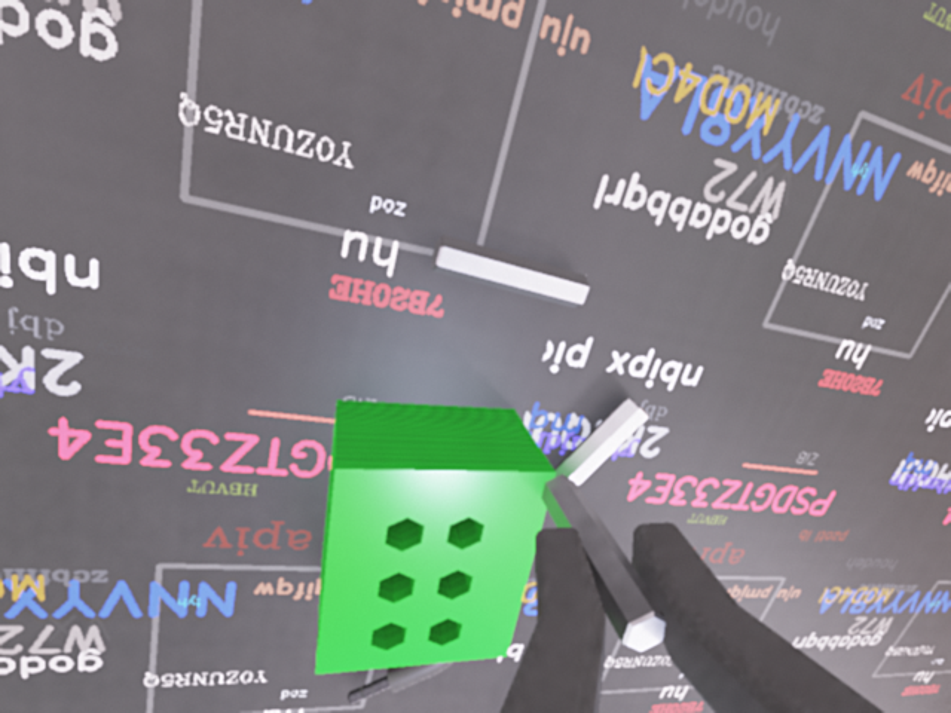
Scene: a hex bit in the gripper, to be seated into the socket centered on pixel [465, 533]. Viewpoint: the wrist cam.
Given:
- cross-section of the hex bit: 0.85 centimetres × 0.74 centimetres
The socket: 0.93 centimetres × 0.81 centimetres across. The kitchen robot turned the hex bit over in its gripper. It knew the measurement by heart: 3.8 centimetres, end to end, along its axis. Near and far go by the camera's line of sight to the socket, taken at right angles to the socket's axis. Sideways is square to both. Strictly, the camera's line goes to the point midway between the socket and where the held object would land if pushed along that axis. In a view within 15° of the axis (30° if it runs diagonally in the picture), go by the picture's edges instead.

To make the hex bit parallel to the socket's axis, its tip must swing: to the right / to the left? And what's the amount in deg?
0°
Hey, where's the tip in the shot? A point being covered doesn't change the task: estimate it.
(557, 488)
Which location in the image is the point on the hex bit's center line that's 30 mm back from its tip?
(622, 594)
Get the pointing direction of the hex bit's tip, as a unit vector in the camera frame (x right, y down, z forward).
[-0.23, -0.38, 0.90]
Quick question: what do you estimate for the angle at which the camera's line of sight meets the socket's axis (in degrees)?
43°
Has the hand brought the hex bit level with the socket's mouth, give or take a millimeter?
yes
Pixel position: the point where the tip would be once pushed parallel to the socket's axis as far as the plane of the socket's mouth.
(557, 488)
